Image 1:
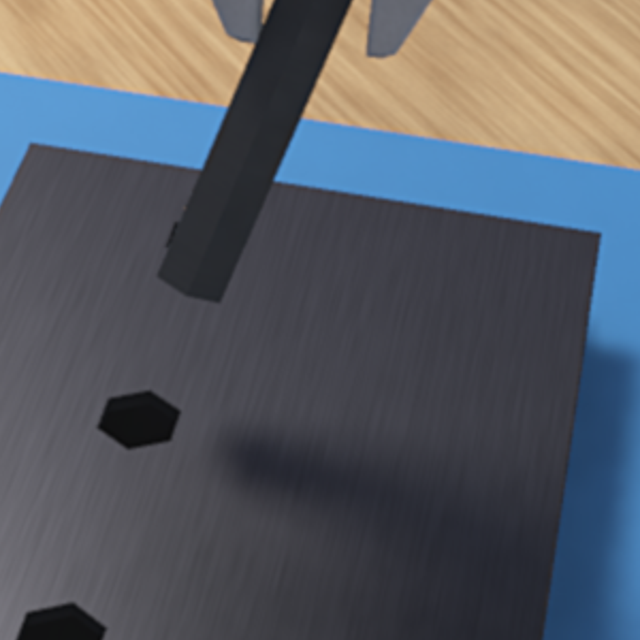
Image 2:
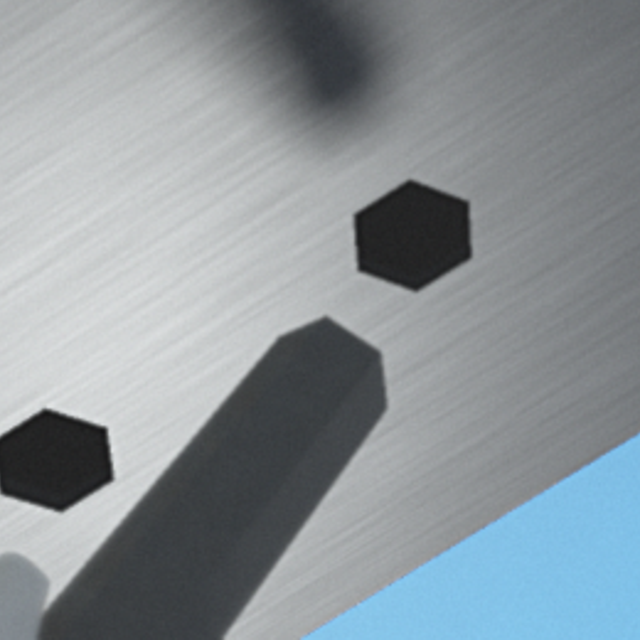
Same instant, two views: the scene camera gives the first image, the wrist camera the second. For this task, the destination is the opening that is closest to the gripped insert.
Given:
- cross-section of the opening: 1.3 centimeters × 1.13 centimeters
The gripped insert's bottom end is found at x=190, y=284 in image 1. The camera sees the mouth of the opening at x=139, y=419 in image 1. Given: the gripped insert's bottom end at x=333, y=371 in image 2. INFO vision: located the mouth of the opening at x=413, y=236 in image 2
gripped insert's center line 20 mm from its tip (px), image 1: x=245, y=157
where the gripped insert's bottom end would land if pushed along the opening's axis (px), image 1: x=188, y=393
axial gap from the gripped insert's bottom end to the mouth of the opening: 22 mm
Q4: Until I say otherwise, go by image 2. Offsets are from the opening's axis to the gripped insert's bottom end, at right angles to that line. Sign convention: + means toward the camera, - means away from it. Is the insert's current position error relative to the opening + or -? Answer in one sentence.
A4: The error is +.
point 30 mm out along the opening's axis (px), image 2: x=450, y=435
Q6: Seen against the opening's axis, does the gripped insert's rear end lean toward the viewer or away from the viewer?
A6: toward
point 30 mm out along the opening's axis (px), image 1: x=138, y=263
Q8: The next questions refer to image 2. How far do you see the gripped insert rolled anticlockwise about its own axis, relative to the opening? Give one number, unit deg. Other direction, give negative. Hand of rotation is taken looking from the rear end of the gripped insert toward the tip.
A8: 3
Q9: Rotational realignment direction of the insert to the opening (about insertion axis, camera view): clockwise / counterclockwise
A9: clockwise
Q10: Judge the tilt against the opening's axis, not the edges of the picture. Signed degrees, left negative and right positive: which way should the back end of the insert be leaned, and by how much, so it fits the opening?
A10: +29°
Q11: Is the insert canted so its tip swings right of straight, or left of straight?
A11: Right
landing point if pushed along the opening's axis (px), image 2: x=319, y=234
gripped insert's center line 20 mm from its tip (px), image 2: x=218, y=518
